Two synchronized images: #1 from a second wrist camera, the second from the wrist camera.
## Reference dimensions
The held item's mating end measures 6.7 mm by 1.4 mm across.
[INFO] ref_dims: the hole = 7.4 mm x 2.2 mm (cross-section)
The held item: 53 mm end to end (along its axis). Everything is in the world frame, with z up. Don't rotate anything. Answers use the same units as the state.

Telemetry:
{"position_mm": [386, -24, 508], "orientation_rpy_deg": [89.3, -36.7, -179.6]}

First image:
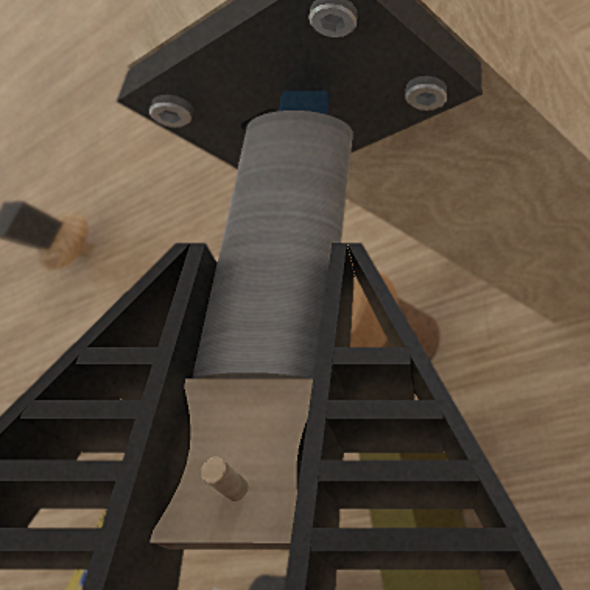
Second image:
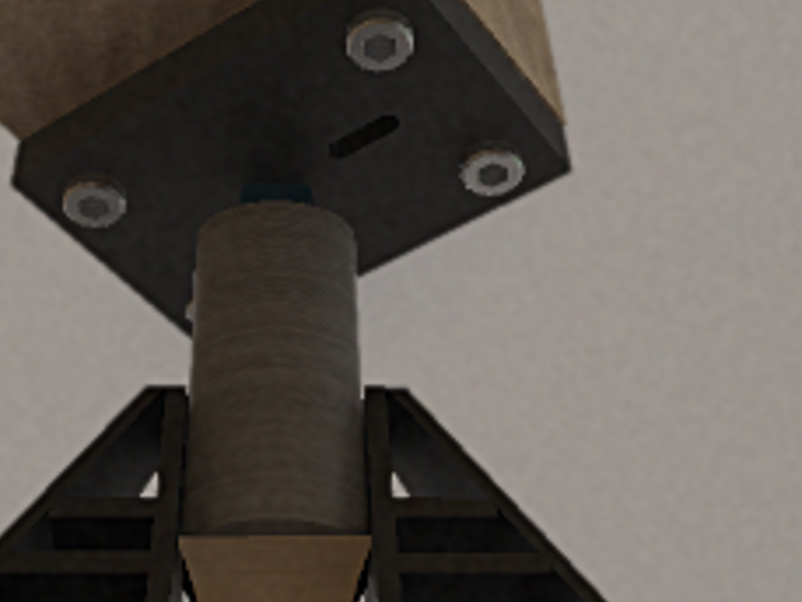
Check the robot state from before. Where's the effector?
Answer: [386, -24, 508]

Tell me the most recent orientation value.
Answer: [89.3, -36.7, -179.6]

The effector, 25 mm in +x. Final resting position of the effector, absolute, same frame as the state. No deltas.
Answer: [411, -24, 508]
